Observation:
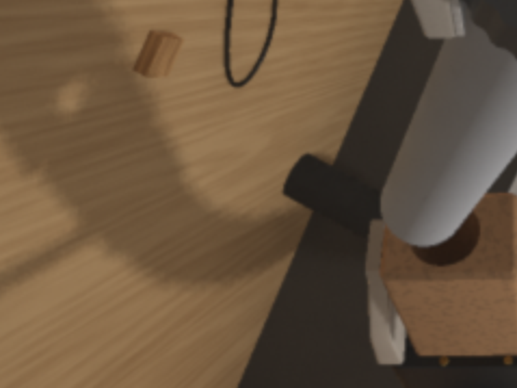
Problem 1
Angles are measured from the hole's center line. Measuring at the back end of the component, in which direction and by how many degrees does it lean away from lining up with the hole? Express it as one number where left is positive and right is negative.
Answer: -15°
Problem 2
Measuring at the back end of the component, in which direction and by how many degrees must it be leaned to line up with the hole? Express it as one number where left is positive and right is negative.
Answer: +15°
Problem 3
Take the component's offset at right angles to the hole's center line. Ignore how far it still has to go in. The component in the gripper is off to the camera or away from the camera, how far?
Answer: To the camera, 16 mm.
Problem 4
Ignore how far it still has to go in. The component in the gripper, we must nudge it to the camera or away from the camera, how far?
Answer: Away from the camera, 16 mm.
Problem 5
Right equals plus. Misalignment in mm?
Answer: -5 mm
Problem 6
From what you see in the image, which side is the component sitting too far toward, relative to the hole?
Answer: The left
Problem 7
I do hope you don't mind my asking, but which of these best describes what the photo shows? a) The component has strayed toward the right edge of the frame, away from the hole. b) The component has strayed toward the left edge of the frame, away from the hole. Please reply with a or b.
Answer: b
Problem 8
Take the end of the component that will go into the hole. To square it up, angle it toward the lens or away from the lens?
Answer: Toward the lens
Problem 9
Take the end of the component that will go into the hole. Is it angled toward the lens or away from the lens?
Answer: Away from the lens
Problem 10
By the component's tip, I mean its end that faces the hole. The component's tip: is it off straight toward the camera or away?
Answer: Away, by 15°.
